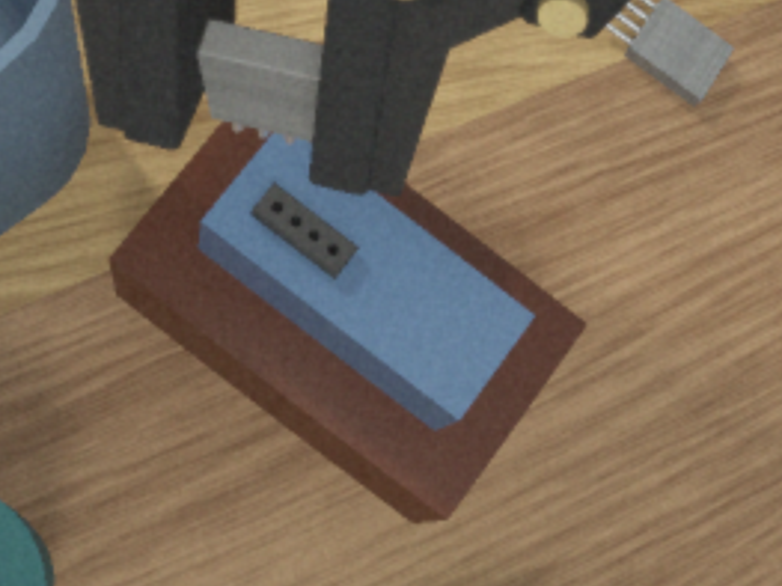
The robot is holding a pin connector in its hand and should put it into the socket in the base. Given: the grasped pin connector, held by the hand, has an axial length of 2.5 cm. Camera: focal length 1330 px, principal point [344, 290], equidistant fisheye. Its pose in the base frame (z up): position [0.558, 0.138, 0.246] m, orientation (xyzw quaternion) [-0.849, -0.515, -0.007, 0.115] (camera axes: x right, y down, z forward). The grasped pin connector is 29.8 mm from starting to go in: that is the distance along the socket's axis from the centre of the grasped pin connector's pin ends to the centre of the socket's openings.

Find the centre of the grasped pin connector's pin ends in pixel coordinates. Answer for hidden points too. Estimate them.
[276, 136]
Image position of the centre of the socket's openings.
[305, 228]
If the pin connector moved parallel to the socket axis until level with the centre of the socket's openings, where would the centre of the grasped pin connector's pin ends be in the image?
[260, 196]
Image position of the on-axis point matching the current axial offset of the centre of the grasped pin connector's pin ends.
[329, 173]
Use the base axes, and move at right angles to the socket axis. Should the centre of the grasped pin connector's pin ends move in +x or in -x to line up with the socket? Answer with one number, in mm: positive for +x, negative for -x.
+7
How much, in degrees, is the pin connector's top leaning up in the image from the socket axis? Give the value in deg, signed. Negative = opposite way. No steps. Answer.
+5.3
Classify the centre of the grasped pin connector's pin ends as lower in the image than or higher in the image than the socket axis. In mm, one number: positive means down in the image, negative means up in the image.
-5
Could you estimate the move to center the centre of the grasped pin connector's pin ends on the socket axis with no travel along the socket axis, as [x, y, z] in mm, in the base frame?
[7.4, 3.7, 0.0]
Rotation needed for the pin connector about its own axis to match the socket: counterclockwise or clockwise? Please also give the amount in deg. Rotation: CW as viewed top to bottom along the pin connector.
clockwise, 22.0°
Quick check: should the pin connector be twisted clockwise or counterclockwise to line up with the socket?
clockwise
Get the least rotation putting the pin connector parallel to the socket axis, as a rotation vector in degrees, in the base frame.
[-4, 8, 0]
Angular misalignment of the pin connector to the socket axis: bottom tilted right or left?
right
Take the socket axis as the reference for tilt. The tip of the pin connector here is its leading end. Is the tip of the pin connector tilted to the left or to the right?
The tip is tilted to the right.
